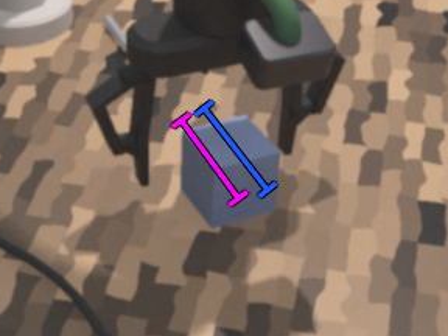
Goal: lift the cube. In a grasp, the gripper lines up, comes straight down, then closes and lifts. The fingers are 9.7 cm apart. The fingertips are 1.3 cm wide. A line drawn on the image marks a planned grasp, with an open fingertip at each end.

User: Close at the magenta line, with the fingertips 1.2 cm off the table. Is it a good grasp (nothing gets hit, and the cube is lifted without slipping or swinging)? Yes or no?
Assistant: No
